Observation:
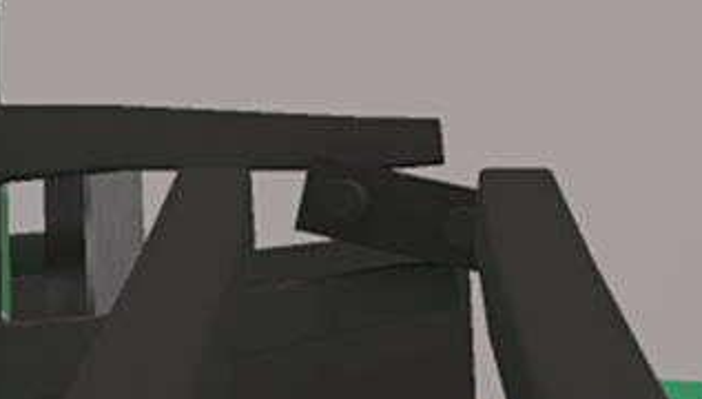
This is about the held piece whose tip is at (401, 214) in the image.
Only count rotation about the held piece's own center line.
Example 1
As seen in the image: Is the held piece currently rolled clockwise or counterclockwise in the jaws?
clockwise

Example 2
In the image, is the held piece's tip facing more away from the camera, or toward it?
toward
